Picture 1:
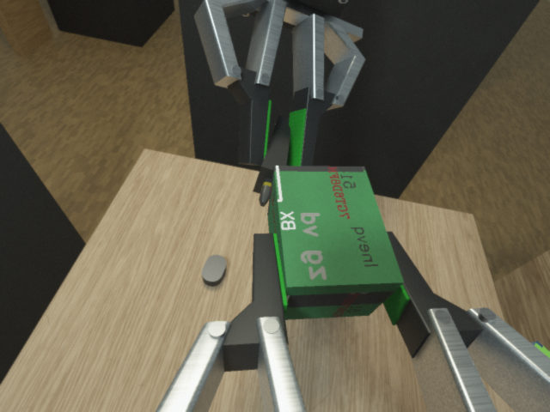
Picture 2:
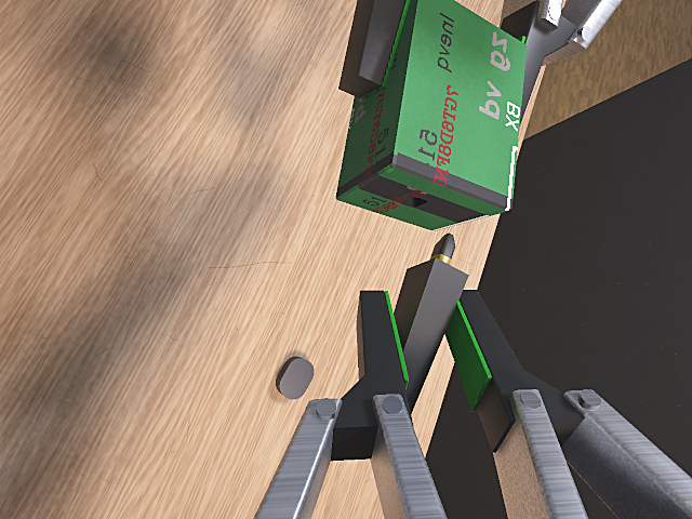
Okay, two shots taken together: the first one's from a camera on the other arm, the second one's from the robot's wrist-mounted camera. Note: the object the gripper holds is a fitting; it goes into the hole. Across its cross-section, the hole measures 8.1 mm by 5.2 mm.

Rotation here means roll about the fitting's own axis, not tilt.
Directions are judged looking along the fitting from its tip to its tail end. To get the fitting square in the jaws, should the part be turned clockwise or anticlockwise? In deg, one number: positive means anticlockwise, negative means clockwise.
-12
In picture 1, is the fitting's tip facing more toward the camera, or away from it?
toward
